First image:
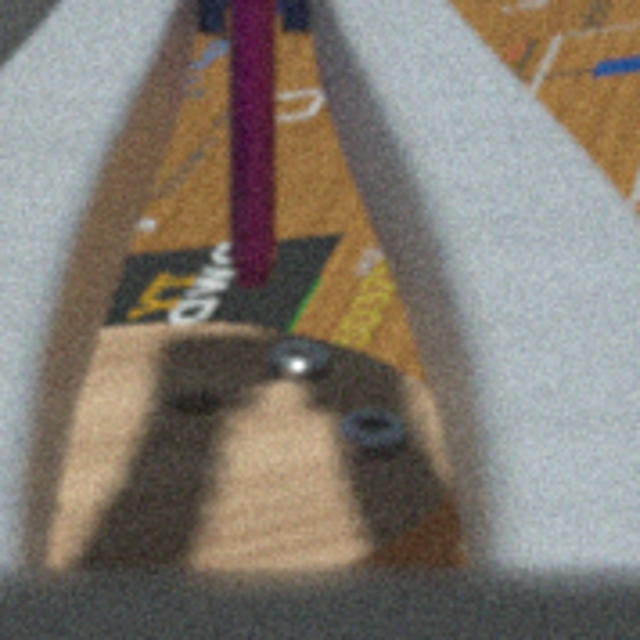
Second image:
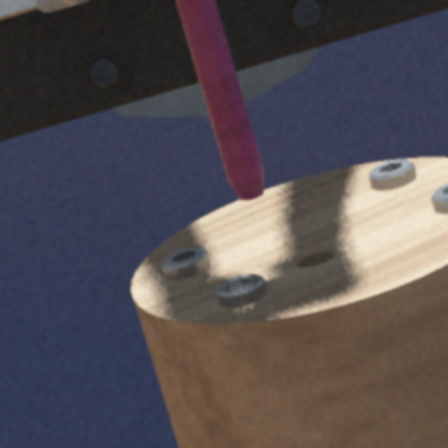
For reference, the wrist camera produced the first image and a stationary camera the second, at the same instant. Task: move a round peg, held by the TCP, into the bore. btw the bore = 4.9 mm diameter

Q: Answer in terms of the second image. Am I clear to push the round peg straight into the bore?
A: No. Shift the round peg 5.4 mm right and 1.9 mm to the far side. Then slide it straight in.
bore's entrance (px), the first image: [195, 401]
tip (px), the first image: [252, 282]
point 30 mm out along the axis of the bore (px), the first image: [190, 78]
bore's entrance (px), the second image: [314, 257]
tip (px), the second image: [252, 196]
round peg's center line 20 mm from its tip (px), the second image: [207, 40]
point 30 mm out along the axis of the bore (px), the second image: [252, 28]
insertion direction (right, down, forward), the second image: [0.28, 0.88, 0.39]
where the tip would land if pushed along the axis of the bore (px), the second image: [274, 274]
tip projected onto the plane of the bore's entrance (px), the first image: [253, 392]
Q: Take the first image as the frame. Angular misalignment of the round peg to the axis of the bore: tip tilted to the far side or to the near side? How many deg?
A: far side, 1 deg
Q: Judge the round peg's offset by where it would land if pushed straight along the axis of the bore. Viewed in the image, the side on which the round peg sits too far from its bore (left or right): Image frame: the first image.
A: Right
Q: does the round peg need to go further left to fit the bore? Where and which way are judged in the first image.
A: yes
